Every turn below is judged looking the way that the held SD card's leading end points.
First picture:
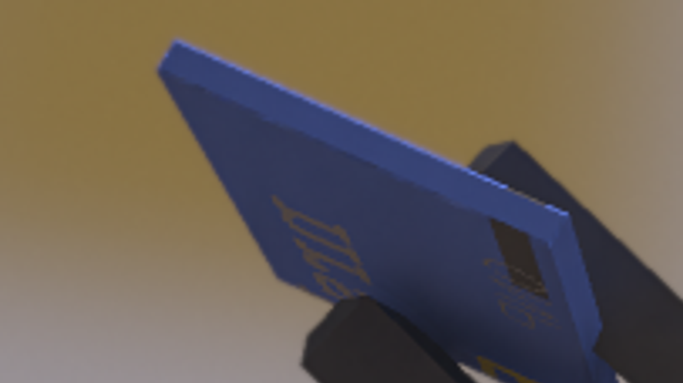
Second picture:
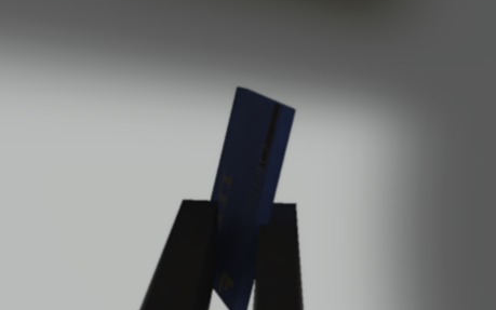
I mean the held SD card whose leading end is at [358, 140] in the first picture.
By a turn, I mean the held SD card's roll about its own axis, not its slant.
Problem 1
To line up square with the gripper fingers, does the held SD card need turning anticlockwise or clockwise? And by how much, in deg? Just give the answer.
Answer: Anticlockwise, 19°
